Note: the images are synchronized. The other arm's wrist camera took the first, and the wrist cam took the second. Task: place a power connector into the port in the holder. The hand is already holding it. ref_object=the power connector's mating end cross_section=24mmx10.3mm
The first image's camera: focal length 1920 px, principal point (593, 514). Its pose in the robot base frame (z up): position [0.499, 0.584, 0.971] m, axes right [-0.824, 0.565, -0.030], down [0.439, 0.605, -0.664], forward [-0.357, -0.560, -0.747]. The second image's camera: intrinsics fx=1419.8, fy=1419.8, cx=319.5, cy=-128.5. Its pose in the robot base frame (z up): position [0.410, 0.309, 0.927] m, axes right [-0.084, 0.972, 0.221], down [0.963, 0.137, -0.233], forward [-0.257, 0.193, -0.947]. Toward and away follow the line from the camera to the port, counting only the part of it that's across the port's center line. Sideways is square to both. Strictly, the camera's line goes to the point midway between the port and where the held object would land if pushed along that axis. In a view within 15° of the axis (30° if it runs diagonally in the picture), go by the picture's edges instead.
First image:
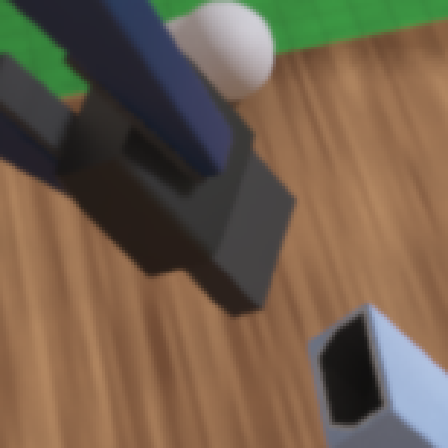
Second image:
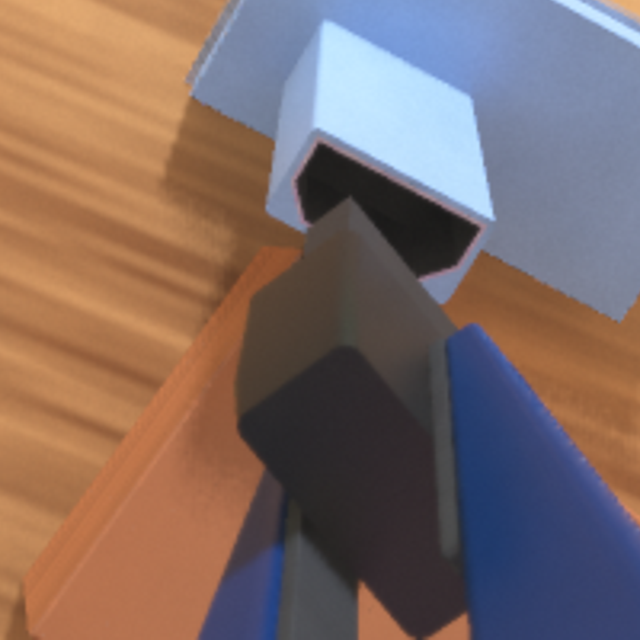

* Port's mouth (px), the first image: (348, 374)
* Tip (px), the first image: (255, 261)
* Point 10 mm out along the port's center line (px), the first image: (312, 343)
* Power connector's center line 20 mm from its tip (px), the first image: (179, 180)
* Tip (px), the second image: (380, 303)
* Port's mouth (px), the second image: (380, 217)
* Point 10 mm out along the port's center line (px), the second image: (381, 254)
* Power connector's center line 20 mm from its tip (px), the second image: (381, 394)
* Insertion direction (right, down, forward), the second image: [0.03, -0.23, 0.97]
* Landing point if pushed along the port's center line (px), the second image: (377, 189)
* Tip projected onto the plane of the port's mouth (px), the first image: (362, 355)
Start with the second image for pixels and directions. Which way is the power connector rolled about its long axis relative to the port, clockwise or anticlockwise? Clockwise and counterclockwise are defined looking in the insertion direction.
Clockwise
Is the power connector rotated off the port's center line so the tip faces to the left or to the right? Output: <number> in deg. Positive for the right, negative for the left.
0
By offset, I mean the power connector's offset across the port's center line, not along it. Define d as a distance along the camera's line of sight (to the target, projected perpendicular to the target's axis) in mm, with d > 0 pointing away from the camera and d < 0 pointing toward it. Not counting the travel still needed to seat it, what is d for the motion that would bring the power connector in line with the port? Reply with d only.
4.0
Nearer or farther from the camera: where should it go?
farther
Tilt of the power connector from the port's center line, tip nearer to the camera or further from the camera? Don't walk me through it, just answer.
Further
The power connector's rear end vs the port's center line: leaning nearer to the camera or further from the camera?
Nearer
